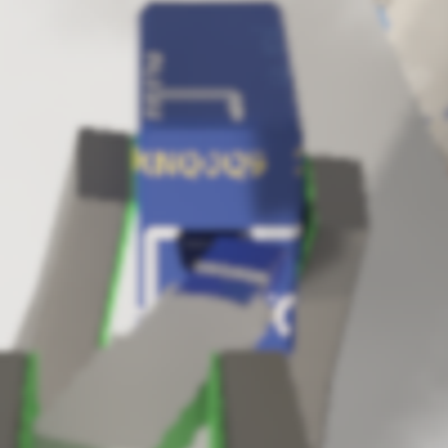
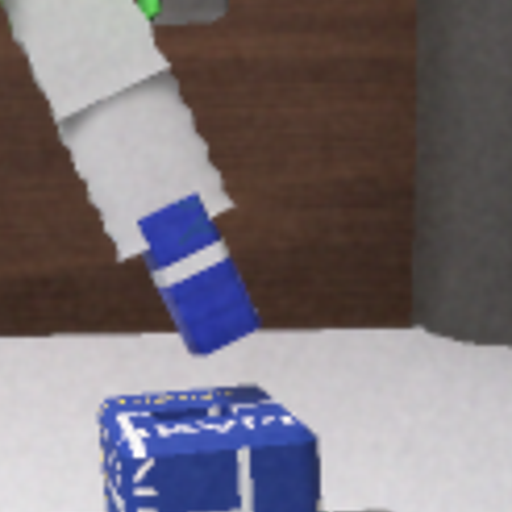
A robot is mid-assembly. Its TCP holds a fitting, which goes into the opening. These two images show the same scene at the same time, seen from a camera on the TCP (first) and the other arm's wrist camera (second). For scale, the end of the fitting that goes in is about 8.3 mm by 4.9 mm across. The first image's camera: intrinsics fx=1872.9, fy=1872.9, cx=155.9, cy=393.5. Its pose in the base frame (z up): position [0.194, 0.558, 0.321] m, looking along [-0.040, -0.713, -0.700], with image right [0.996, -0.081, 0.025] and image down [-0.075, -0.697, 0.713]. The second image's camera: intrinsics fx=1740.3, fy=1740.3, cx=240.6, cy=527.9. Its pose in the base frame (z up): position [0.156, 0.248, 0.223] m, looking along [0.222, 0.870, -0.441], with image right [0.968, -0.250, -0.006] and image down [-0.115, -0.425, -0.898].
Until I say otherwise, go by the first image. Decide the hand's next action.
Tilt the fitting's tail end 21 deg right and 5 deg away from the camera, pivoting on its tip. Move the fitting 0.0046 m left and 0.0021 m away from the camera. Then push it straight in.
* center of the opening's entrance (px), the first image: [214, 250]
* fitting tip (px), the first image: [254, 259]
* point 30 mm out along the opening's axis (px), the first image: [223, 386]
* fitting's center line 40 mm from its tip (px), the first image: [123, 423]
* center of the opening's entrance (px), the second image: [195, 413]
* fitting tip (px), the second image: [228, 341]
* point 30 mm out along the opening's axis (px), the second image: [174, 117]
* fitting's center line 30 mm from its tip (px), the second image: [101, 73]
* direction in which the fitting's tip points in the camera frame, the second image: [0.43, 0.88, 0.22]
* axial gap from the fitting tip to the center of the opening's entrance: 0.0069 m
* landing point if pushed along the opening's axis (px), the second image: [233, 405]
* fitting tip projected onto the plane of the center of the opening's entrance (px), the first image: [251, 231]
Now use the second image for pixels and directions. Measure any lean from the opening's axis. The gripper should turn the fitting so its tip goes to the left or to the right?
So the tip goes to the left.
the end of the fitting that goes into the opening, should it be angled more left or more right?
left
